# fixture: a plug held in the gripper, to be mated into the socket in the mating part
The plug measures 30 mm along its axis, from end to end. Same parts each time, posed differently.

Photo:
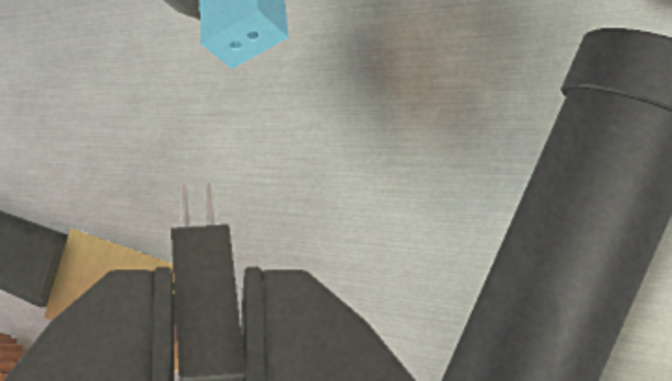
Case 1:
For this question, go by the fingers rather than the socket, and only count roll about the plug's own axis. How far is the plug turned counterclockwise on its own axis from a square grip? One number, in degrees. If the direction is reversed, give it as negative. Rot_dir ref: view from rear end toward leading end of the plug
0
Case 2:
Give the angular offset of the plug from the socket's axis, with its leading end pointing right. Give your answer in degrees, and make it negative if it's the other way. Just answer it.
-4
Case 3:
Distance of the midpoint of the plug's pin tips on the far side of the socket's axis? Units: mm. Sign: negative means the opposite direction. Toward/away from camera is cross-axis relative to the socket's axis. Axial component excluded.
2

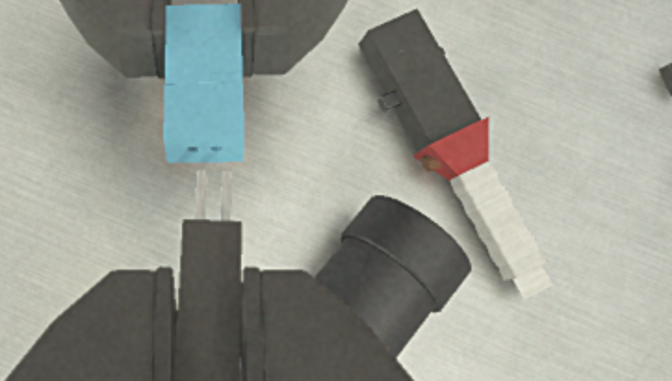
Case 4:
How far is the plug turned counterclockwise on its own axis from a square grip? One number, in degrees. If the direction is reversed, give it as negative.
0
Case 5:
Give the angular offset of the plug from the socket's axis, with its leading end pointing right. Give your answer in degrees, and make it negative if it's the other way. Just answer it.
3
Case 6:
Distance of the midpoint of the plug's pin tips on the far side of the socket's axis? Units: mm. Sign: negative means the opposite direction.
-3

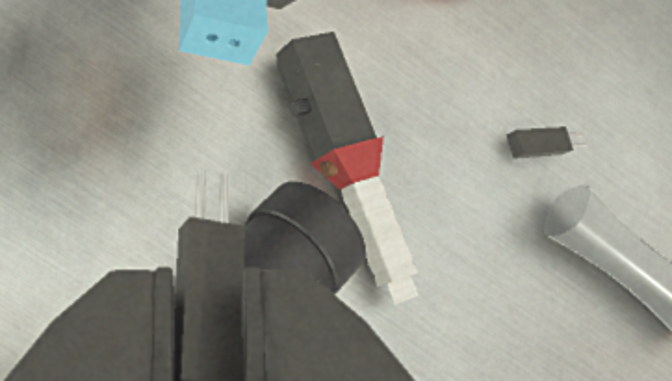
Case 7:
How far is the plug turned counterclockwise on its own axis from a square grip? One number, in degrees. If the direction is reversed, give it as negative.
-20
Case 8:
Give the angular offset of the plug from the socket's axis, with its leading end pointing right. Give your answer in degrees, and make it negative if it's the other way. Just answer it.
2
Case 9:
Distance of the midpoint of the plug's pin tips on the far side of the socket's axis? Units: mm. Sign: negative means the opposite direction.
5

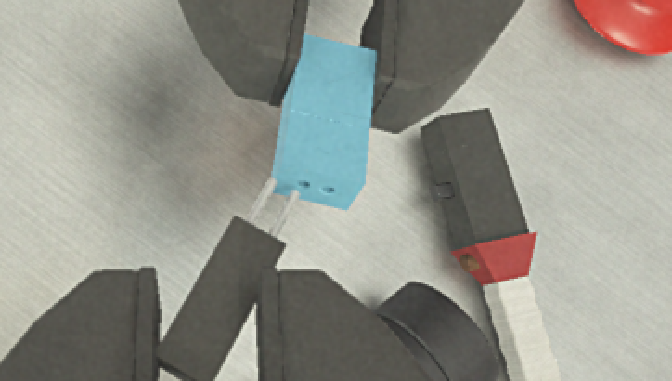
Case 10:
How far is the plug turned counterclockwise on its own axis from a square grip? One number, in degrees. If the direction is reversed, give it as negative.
-8
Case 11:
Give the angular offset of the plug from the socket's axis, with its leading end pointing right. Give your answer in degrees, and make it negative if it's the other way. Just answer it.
19
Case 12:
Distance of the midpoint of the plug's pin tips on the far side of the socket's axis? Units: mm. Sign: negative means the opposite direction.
-1

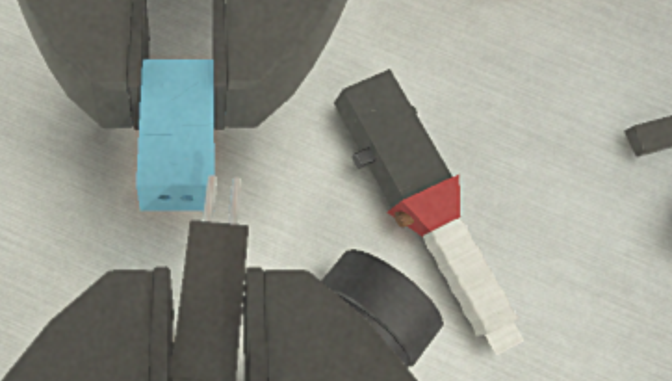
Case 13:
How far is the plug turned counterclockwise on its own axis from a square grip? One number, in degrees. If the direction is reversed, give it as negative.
0
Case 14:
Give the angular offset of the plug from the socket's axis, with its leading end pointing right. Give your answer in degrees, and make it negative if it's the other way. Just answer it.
6
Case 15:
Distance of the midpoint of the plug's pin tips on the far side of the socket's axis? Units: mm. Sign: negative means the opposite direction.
-9

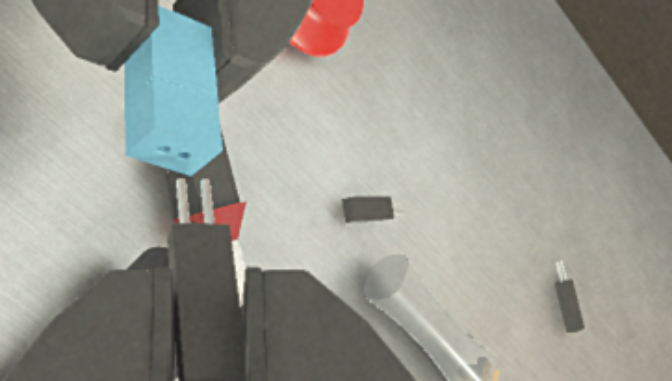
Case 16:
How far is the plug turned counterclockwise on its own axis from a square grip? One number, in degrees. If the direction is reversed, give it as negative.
-11
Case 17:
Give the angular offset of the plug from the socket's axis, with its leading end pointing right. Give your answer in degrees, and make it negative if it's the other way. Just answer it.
-2
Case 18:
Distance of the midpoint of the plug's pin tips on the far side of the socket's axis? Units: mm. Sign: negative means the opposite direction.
1
